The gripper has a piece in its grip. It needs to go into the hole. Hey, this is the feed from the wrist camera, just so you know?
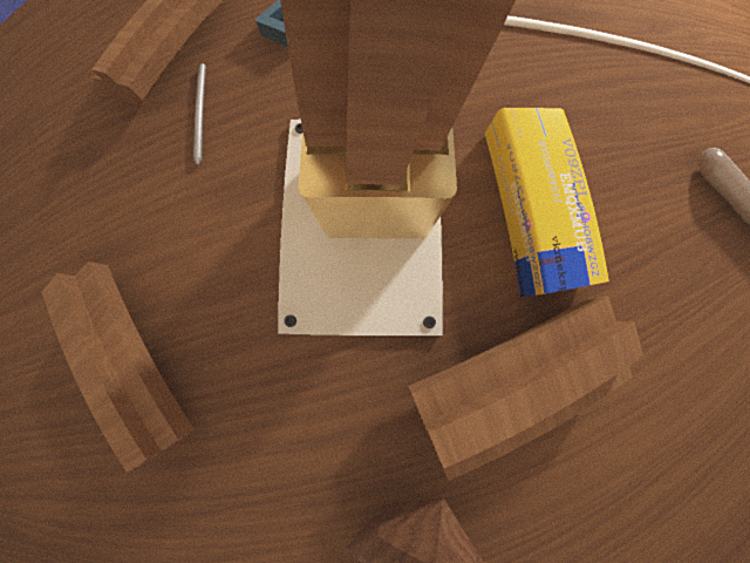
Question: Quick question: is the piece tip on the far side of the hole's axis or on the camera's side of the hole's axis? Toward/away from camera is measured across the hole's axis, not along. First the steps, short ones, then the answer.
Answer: Tip at (373, 125), hole at (377, 126)
Gap along the axis ≈ 2.1 mm
Pushed straight in, it lands at (373, 129)
Its miss has a component of 2.3 px towards the camera
Scale that way ≈ 2.86 px/mm
Offset = 2.3 / 2.86 = 0.8 mm
Answer: camera's side
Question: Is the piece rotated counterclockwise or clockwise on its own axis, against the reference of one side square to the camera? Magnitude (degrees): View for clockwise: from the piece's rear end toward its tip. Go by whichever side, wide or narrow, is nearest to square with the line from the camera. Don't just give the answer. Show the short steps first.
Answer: Across its tip, its midline runs from (307, 124) to (438, 129)
Square to the camera, that would run from (308, 118) to (438, 135)
So it's rolled about 7° counterclockwise
Answer: counterclockwise, 7 degrees
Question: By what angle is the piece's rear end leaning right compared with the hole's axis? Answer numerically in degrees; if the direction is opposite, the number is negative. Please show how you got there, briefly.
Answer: Tip at (373, 125)
30 mm back along its center line: (384, 54)
If it were straight, that would be at (373, 59)
The difference has a component of 10.9 px right
At about 4.61 px/mm, that's 10.9 / 4.61 = 2.4 mm
Its rear end leans asin(2.4 / 30) = 5° that way, so its tip points left
Answer: 5
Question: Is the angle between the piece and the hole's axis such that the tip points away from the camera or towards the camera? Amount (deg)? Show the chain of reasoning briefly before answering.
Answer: If it were straight, the piece would be seen about 30° from end-on
It's seen about 34° from end-on
Its rear end leans 34 - 30 = 4° away from the camera, so its tip points towards the camera
Answer: towards, 4 degrees
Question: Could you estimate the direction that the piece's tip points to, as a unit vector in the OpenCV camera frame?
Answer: [-0.08, 0.15, 0.99]
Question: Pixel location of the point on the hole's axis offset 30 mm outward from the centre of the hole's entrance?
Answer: (379, 62)
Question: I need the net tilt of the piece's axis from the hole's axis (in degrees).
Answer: 6 degrees
